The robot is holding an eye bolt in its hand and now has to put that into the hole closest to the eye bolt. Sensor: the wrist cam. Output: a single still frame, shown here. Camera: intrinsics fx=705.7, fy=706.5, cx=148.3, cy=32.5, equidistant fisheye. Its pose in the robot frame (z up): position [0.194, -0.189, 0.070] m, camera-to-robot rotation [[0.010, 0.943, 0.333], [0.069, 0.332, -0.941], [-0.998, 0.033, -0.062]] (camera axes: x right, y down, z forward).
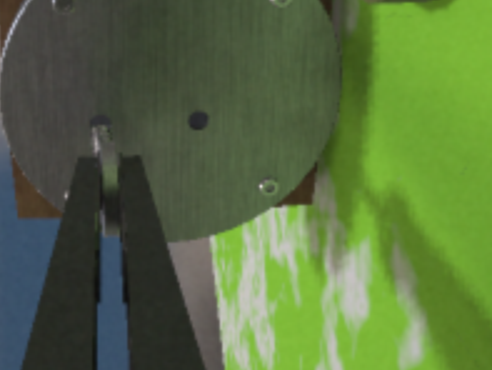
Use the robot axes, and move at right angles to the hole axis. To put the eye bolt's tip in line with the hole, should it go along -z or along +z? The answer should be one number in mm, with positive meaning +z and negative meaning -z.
-0.1
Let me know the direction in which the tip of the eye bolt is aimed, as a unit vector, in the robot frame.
[0.00, -1.00, 0.06]
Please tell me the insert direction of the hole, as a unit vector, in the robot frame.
[0.00, -1.00, 0.00]
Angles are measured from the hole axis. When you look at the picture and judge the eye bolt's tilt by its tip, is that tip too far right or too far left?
The tip is too far left.
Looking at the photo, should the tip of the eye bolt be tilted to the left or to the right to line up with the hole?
To the right.
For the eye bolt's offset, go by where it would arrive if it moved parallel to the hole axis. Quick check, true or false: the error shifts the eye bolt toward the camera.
False
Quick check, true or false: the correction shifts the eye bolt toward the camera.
True
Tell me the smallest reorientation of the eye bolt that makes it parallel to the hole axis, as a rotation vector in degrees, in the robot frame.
[3, 0, 0]
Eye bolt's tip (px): [100, 133]
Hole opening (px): [100, 124]
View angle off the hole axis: 26.8°
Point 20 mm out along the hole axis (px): [101, 158]
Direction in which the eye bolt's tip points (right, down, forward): [-0.13, -0.33, 0.94]
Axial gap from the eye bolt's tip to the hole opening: 2.4 mm
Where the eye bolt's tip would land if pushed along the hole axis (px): [100, 129]
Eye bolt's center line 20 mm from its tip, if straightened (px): [101, 168]
